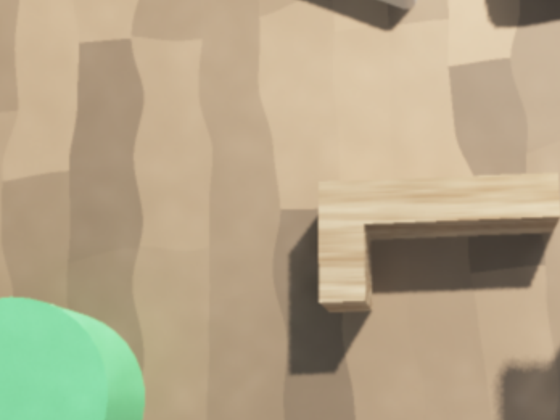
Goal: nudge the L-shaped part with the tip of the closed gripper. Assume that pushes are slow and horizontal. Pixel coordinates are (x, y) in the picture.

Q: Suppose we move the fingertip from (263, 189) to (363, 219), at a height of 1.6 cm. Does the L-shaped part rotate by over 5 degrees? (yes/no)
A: no
